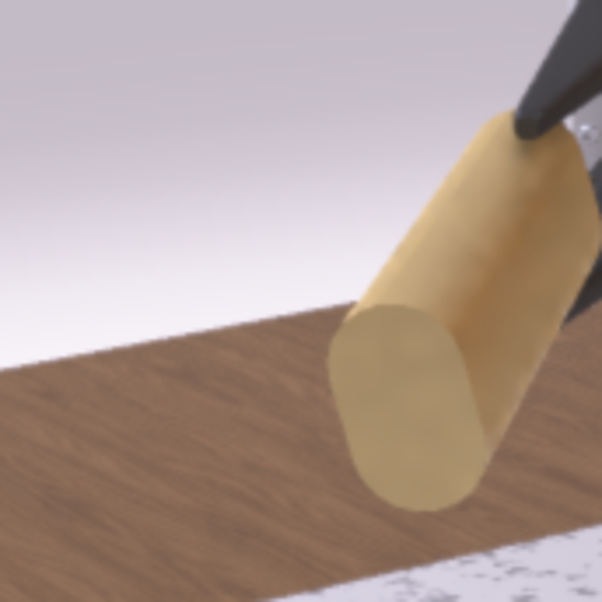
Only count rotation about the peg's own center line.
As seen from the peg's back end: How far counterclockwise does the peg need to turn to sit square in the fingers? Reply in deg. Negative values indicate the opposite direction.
16

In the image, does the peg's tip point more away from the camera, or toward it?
Toward

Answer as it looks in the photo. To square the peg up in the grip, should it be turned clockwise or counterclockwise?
Clockwise

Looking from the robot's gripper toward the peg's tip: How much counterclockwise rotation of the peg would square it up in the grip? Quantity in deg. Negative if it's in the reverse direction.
16

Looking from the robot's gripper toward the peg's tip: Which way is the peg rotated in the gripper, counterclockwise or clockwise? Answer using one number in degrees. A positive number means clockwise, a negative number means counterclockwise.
16
